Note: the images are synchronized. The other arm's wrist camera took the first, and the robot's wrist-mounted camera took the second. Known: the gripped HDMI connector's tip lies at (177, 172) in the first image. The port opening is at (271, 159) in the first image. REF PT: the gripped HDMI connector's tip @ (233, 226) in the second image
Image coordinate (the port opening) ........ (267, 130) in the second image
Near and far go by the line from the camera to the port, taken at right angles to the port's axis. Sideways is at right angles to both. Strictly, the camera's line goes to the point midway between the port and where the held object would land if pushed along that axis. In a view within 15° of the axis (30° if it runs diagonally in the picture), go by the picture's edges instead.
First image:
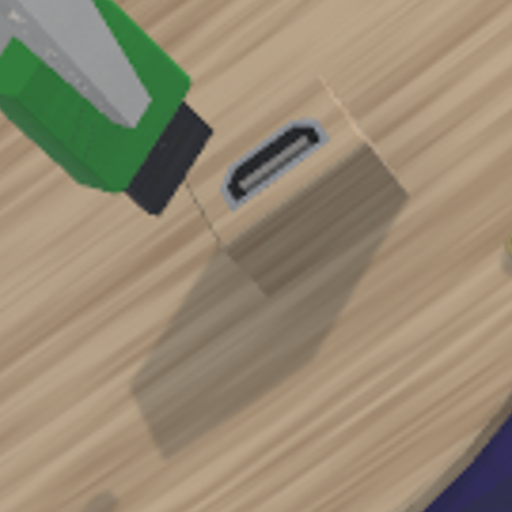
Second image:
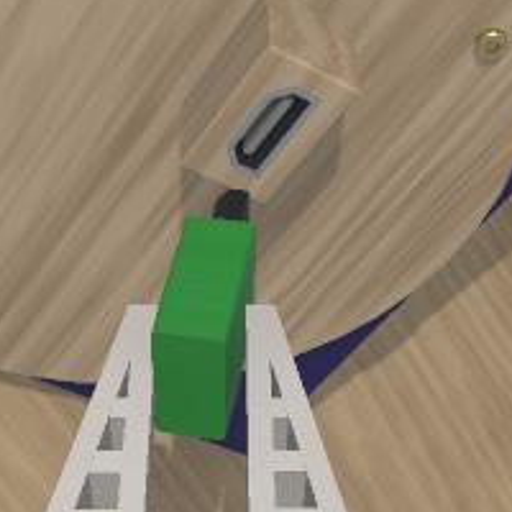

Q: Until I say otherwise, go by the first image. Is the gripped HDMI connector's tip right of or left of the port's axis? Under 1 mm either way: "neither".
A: left
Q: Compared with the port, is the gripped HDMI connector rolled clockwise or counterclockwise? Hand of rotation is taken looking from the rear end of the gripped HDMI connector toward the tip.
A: counterclockwise
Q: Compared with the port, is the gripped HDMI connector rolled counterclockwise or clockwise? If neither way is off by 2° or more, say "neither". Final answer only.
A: counterclockwise
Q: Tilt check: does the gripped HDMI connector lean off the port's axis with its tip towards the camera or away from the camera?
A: towards
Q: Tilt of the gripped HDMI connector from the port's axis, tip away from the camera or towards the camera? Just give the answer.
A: towards
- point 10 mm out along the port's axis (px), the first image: (237, 121)
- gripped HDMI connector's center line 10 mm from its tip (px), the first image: (133, 129)
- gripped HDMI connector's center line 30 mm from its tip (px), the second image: (190, 384)
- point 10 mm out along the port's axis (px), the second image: (269, 176)
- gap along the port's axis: 9.8 mm
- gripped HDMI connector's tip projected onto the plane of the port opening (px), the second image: (233, 181)
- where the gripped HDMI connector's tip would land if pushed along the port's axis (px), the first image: (211, 207)
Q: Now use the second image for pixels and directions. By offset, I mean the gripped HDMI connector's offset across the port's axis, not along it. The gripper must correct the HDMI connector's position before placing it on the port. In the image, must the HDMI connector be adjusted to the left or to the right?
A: To the right
